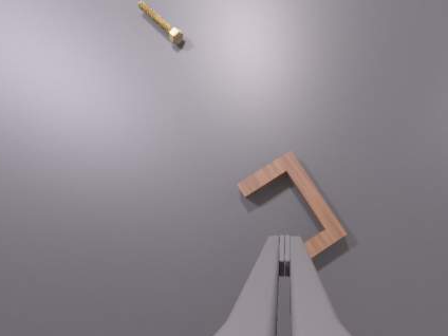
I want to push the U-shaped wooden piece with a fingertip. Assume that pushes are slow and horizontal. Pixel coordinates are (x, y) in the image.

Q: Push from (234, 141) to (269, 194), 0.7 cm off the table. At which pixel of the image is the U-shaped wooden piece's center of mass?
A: (298, 205)

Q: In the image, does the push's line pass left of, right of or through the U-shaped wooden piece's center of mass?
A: Left of it

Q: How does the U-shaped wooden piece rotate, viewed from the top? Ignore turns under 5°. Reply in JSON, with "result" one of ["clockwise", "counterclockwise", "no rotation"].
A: {"result": "counterclockwise"}
